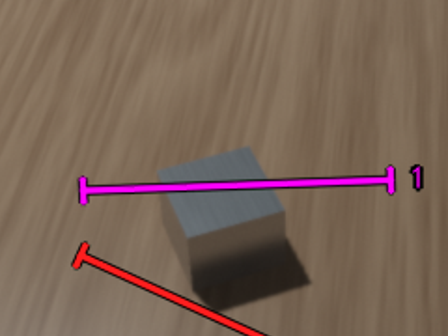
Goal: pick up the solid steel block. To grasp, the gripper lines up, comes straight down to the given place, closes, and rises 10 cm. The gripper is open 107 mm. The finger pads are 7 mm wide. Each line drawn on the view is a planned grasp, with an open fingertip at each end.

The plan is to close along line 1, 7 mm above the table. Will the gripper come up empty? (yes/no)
yes
